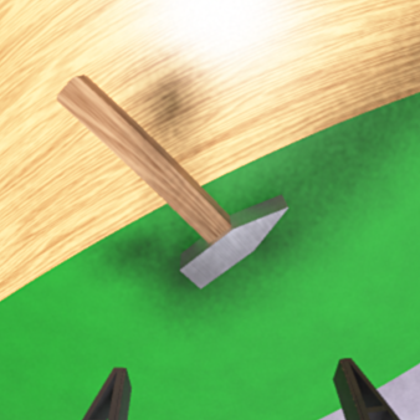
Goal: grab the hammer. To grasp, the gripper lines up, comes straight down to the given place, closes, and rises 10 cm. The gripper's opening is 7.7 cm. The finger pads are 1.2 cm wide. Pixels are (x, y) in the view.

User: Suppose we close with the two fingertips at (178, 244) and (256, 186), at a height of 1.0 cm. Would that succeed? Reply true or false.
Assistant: true
